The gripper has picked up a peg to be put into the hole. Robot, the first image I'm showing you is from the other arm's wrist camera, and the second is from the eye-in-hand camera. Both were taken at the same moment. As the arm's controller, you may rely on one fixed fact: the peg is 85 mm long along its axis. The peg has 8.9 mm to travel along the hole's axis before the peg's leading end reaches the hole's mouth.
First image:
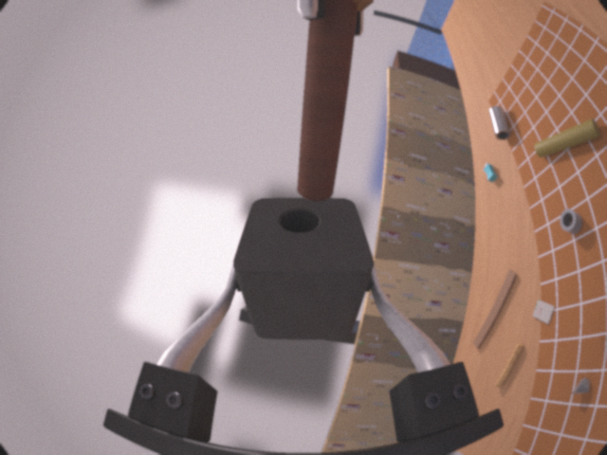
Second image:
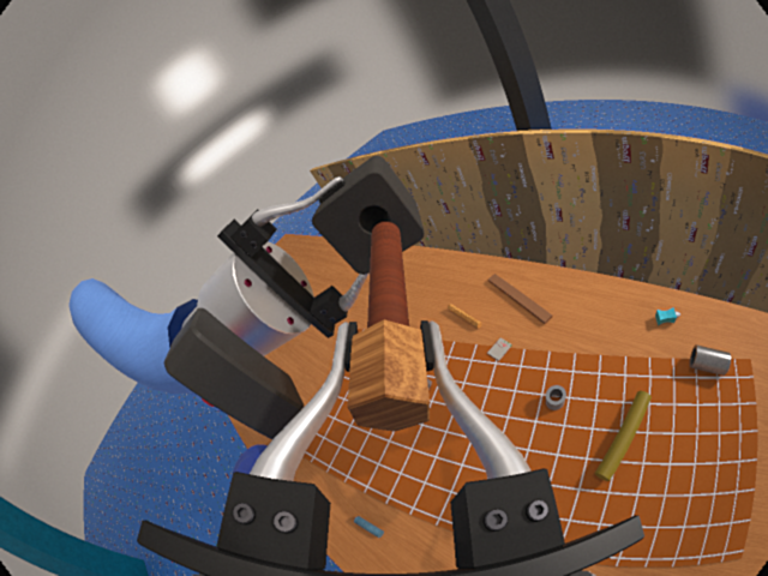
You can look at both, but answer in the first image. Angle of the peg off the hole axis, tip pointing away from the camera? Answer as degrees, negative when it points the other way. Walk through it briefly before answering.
If it were straight, the peg would be seen about 62° from end-on
It's seen about 60° from end-on
Its rear end leans 62 - 60 = 2° toward the camera, so its tip points away from the camera
So: +2

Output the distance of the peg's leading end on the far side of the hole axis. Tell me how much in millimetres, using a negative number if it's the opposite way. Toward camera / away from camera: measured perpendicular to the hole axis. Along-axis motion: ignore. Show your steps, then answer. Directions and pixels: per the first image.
The first image: tip at [314, 193], hole at [299, 219]
The second image: tip at [385, 233], hole at [374, 220]
Let g be the gap along the axis, d the offset away from the first image's camera, and s the offset to the right in the first image
s ≈ 5.3 mm
In the first image it looks 9.0 mm out along the axis: 0.82 g + 0.57 d - 0.02 s = 9.0
In the second image it looks 5.3 mm out along the axis: 0.39 g - 0.6 d + 0.7 s = 5.3
Solving: g = 8.9 mm, d = 3.1 mm
So: +3.1

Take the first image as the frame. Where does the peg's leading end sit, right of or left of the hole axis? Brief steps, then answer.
Tip at [314, 193], hole at [299, 219]
Gap along the axis ≈ 8.9 mm
Pushed straight in, it lands at [314, 214]
Its miss has a component of 14.6 px right
Scale that way ≈ 2.75 px/mm
Offset = 14.6 / 2.75 = 5.3 mm
So: right

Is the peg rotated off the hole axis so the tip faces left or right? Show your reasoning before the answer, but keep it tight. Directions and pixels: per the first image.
Tip at [314, 193]
50 mm back along its center line: [330, 41]
If it were straight, that would be at [317, 41]
The difference has a component of 12.6 px right
At about 3.63 px/mm, that's 12.6 / 3.63 = 3.5 mm
Its rear end leans asin(3.5 / 50) = 4° that way, so its tip points left
So: left
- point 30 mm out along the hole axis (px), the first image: [298, 136]
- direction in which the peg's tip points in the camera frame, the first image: [-0.07, 0.78, 0.63]
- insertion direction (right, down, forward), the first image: [0.00, 0.80, 0.60]
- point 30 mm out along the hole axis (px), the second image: [371, 250]
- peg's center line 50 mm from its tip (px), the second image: [388, 313]
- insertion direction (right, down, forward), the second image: [0.00, -0.59, 0.81]
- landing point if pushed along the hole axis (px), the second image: [385, 225]

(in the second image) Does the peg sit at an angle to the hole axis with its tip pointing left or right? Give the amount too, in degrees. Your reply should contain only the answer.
left, 1 deg

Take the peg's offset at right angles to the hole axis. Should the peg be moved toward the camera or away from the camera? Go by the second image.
toward the camera
